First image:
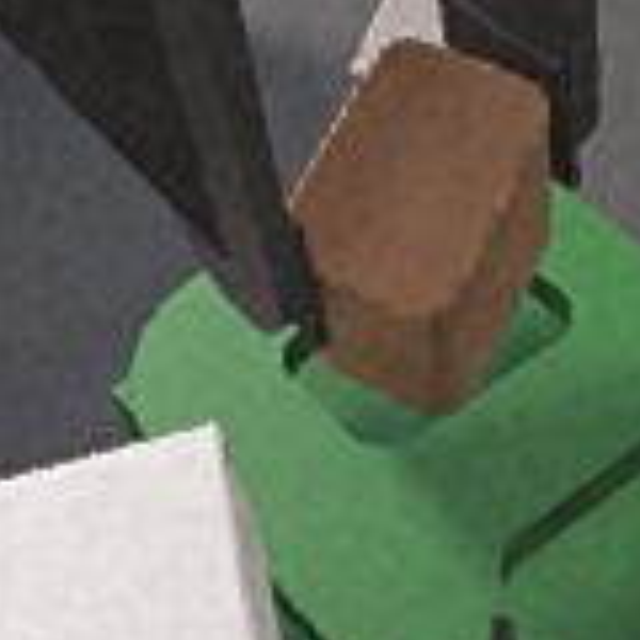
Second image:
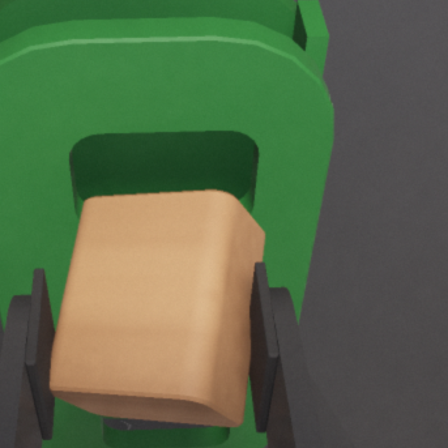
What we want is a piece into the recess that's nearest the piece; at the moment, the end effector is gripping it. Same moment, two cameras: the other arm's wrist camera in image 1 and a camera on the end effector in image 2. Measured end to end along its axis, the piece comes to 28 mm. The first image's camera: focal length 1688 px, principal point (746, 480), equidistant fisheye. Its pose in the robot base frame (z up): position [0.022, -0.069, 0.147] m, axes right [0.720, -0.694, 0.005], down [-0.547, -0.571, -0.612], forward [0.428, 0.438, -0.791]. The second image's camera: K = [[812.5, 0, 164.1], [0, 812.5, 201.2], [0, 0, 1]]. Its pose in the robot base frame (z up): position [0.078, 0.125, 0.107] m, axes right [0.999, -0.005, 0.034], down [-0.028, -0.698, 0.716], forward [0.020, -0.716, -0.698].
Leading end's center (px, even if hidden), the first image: (435, 291)
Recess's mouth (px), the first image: (427, 333)
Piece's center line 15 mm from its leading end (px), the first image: (424, 231)
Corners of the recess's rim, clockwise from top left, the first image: (263, 351), (472, 219), (593, 316), (377, 463)
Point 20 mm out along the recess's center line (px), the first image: (399, 192)
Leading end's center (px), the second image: (174, 217)
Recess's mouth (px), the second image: (164, 183)
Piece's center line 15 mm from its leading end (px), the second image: (158, 314)
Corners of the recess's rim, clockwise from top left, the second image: (65, 134), (261, 129), (251, 227), (77, 232)
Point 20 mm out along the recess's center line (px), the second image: (169, 287)
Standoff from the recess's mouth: 6.1 mm
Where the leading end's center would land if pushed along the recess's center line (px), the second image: (173, 188)
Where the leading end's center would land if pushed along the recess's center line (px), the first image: (442, 331)
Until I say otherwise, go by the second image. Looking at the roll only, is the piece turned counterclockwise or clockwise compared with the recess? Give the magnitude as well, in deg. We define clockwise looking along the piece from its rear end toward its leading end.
24.1° counterclockwise
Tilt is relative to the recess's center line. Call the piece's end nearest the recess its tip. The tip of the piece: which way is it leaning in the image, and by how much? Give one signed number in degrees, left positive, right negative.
-11.8°
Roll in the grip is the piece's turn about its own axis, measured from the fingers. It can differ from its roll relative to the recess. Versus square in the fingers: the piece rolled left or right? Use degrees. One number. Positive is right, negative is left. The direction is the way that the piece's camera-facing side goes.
-26.1
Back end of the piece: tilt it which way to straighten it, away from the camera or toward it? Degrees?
Toward the camera, 19.9°
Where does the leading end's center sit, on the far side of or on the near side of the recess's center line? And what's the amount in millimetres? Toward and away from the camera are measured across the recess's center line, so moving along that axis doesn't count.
1.0 mm to the far side
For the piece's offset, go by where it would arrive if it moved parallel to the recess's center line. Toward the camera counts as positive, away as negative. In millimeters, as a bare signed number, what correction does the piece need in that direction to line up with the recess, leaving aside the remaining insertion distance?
1.0
